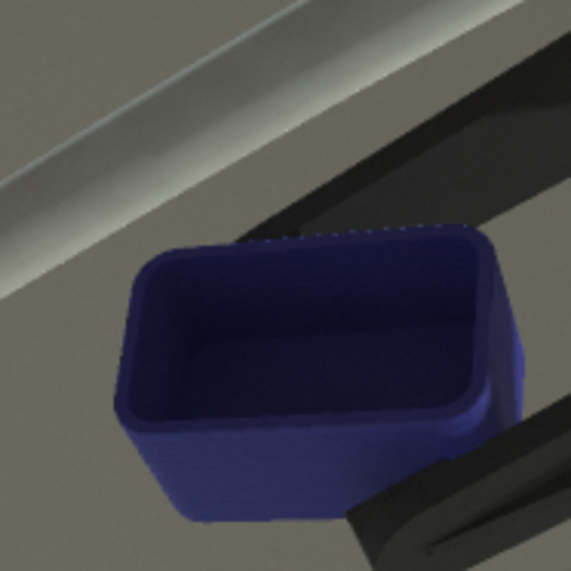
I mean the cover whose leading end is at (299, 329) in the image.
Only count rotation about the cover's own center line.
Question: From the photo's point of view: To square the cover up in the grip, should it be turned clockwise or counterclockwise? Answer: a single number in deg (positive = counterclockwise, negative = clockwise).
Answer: +31
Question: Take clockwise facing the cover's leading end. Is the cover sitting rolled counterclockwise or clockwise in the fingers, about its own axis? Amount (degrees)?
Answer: 31 degrees clockwise
